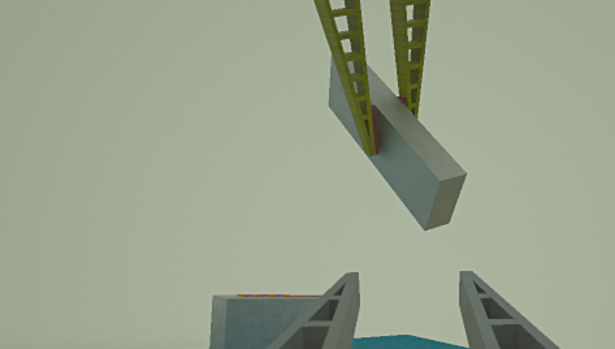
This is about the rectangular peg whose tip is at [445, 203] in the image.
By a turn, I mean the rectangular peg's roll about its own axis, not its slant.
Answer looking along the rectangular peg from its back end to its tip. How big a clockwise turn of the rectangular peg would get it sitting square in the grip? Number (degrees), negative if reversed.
4.0
